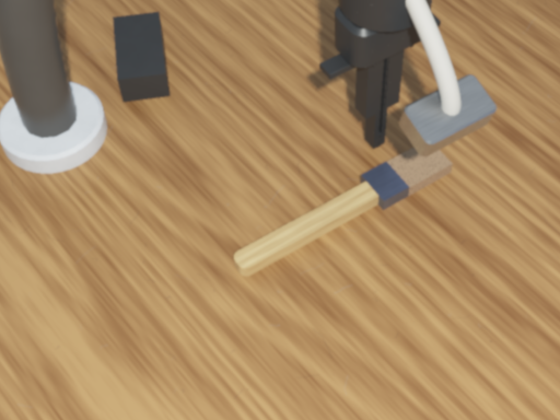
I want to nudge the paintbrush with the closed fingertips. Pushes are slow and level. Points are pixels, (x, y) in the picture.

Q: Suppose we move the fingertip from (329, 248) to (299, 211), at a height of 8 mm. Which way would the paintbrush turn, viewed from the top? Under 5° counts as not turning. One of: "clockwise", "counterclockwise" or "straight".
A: clockwise
